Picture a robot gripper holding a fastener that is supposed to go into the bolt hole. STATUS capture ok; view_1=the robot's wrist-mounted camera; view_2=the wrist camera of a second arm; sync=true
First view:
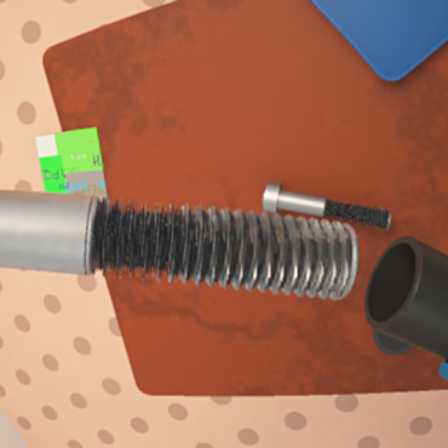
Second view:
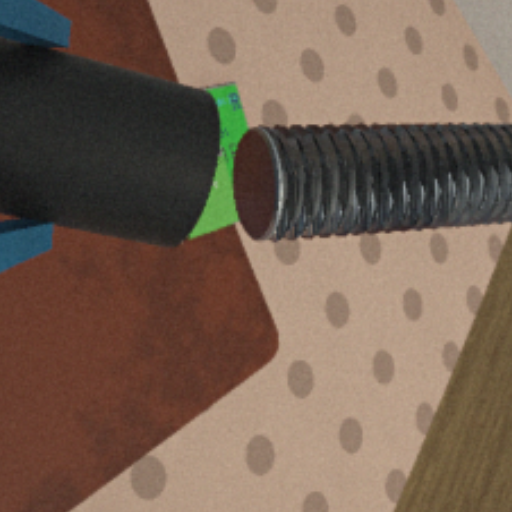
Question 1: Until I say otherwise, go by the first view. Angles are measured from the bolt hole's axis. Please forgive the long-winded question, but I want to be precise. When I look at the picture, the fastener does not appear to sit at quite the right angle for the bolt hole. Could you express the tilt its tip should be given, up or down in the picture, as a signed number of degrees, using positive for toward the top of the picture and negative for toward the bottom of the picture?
-15°
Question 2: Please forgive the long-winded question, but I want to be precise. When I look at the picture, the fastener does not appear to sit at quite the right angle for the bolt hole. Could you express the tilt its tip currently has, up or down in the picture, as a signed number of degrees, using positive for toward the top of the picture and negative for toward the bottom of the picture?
+15°
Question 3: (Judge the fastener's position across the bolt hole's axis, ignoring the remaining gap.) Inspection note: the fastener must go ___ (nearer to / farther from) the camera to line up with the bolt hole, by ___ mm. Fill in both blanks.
Nearer to, 3 mm
